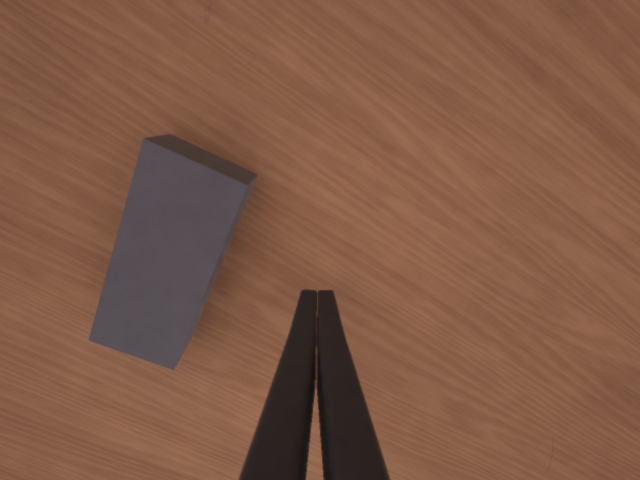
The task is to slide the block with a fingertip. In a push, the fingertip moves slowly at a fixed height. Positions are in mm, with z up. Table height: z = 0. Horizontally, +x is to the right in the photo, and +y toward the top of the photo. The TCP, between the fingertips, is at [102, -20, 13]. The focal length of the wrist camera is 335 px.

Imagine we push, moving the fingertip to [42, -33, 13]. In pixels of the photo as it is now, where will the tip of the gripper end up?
[145, 348]

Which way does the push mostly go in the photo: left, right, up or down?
left

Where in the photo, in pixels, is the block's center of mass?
[172, 258]

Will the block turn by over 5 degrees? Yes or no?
Yes

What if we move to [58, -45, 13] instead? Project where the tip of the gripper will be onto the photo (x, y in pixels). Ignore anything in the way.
[195, 373]

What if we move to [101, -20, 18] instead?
[312, 325]

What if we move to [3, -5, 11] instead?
[14, 273]
